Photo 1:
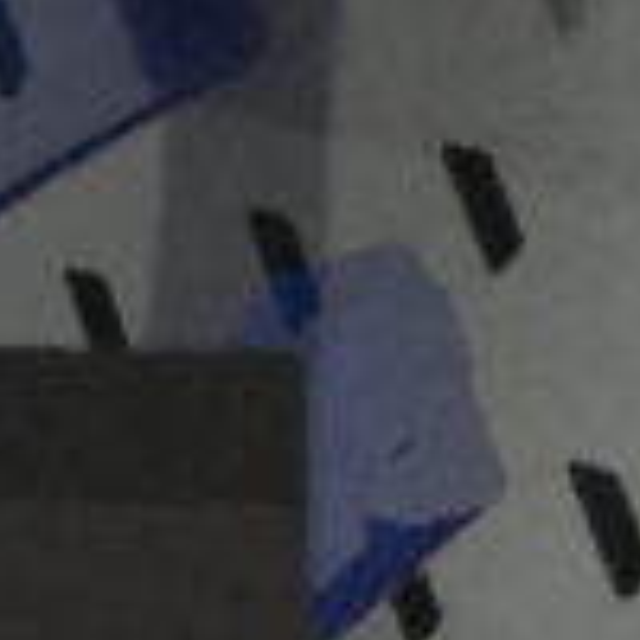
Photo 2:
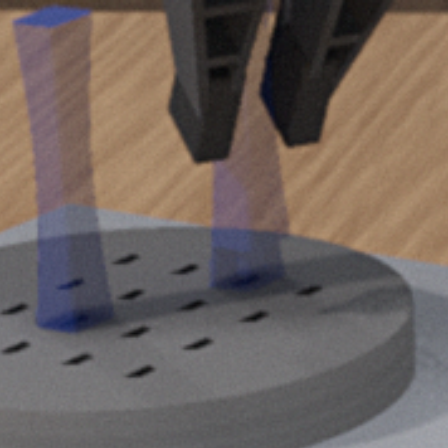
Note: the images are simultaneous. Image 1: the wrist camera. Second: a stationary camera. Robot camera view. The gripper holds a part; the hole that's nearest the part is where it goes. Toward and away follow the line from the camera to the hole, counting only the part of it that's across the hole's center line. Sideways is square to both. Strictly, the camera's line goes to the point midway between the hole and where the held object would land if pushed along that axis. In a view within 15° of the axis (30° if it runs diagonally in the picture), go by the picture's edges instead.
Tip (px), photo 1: (442, 327)
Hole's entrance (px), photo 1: (485, 204)
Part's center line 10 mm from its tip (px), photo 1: (314, 459)
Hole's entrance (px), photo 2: (255, 317)
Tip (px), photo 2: (253, 271)
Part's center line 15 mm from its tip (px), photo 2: (247, 171)
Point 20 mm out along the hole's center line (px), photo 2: (247, 185)
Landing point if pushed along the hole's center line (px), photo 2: (256, 322)
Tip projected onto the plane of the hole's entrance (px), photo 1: (528, 238)
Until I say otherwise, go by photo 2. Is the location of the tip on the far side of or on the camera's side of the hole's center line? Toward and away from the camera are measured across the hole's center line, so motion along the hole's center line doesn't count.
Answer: Camera's side
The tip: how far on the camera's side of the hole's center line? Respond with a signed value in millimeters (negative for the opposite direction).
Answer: 2
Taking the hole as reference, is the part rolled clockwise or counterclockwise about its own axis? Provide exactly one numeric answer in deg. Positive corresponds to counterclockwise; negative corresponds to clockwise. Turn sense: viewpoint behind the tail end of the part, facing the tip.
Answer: 0
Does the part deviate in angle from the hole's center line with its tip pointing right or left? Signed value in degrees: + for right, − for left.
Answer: 0
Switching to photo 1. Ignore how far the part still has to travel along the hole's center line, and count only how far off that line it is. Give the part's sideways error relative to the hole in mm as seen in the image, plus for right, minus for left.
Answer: +2 mm
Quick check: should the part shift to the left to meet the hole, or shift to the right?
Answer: It should shift to the left.
